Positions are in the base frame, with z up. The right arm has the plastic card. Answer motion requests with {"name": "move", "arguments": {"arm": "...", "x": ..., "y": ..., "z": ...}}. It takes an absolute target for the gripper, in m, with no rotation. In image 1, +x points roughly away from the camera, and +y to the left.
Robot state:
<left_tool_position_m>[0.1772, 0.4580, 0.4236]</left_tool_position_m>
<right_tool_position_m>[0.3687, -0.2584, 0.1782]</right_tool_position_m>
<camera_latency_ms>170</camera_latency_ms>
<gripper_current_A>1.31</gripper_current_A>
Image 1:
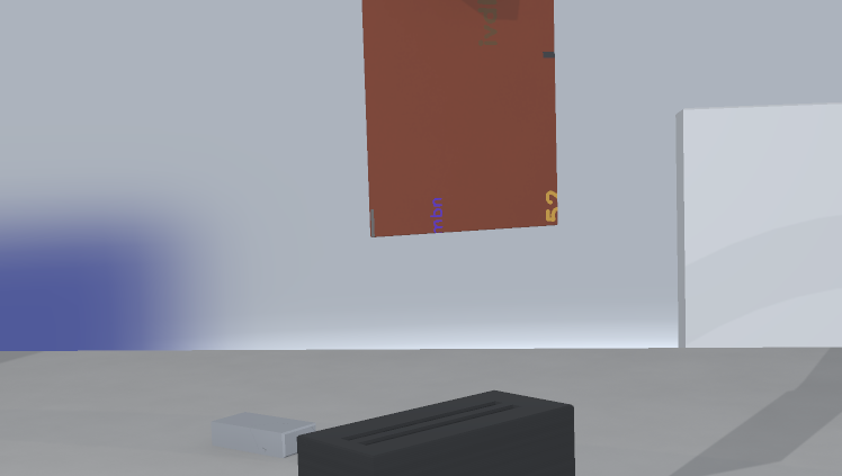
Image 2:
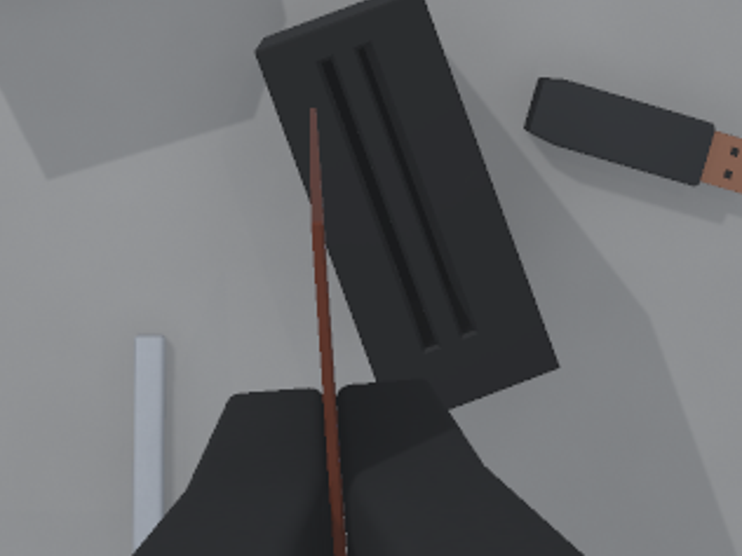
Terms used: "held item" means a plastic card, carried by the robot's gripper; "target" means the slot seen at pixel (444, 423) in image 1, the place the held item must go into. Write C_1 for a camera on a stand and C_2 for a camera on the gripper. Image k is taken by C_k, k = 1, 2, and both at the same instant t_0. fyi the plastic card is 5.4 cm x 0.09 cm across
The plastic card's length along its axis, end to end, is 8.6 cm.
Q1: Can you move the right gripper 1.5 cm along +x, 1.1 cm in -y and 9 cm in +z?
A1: {"name": "move", "arguments": {"arm": "right", "x": 0.3837, "y": -0.2694, "z": 0.2682}}
